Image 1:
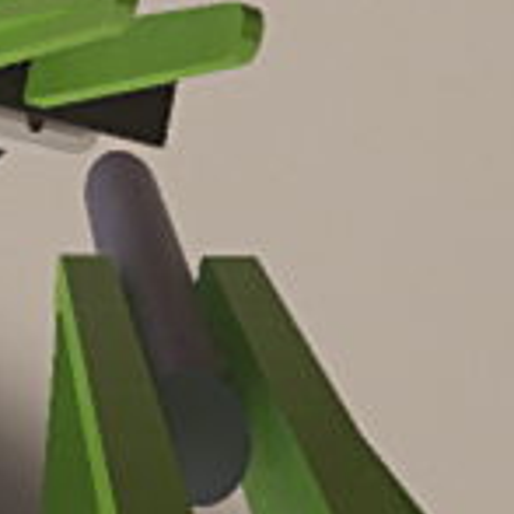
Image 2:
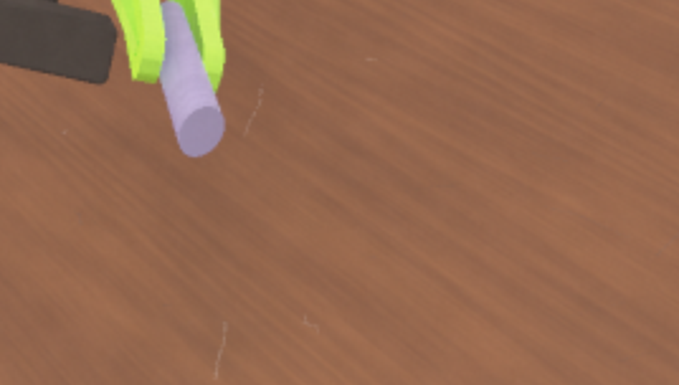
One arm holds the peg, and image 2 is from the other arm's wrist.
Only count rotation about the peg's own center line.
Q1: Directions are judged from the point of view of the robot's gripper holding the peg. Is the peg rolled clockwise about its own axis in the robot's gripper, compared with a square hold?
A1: No

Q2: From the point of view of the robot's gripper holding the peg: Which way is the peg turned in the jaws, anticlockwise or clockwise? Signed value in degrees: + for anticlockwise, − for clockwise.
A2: 13
